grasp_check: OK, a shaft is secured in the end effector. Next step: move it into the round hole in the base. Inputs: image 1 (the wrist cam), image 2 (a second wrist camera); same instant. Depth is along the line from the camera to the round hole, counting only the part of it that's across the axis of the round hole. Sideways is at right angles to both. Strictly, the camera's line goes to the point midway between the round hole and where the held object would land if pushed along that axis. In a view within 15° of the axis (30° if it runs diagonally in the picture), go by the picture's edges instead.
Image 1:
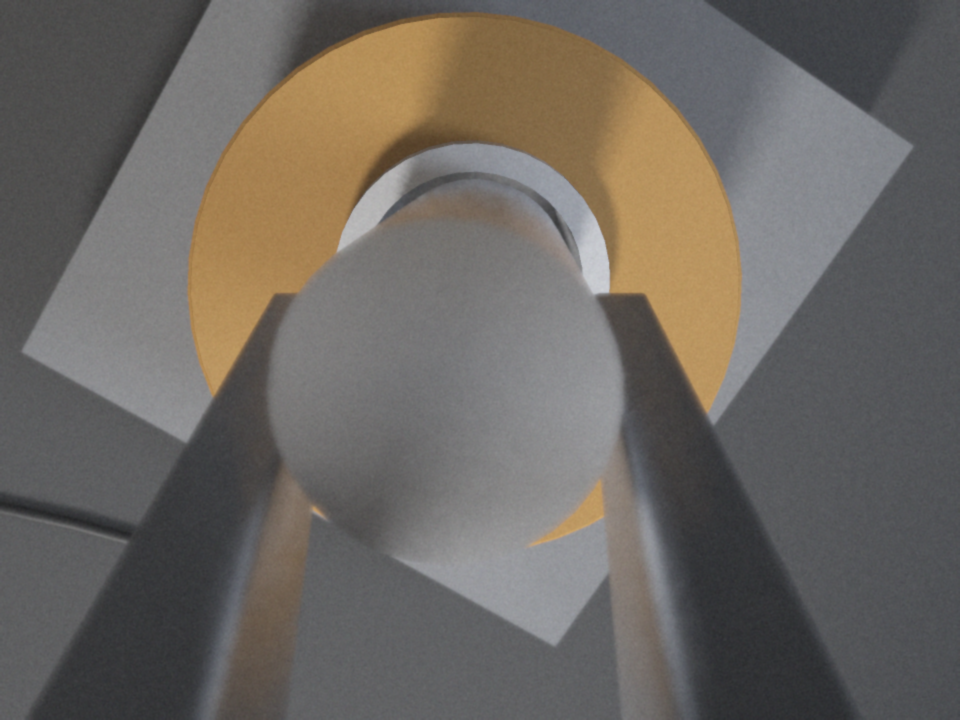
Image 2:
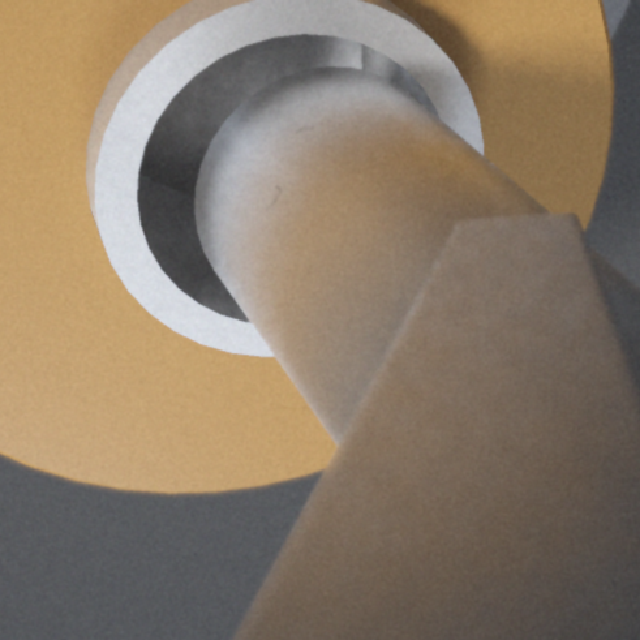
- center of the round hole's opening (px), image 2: (299, 188)
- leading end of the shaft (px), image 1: (474, 273)
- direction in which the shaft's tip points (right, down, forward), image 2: [-0.47, -0.52, 0.72]
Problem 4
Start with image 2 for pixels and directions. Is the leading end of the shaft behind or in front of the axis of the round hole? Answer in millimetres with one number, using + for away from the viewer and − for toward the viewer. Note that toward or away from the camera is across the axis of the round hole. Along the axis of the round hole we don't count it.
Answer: 0.7
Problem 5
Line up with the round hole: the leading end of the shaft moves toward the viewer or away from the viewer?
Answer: toward
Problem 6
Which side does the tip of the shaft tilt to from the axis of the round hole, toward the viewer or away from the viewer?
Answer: away
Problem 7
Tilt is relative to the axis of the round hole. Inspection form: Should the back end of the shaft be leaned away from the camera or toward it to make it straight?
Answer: The back end should be leaned 2° away from the camera.
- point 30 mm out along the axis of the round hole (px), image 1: (480, 350)
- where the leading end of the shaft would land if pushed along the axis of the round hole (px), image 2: (318, 185)
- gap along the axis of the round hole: 2.1 mm
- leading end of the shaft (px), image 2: (325, 197)
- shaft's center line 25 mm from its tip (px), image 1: (466, 305)
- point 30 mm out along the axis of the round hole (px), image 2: (417, 384)
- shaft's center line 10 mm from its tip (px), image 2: (370, 246)
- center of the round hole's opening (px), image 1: (472, 283)
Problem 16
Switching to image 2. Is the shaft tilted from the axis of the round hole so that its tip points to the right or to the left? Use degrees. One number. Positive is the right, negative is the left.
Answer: -5
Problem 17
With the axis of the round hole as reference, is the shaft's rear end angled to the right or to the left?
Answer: right
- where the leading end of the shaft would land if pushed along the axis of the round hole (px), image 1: (473, 270)
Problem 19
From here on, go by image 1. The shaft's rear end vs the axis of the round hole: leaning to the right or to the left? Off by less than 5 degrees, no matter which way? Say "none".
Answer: none
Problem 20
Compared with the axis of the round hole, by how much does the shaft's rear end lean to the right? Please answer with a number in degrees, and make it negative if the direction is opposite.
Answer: -3
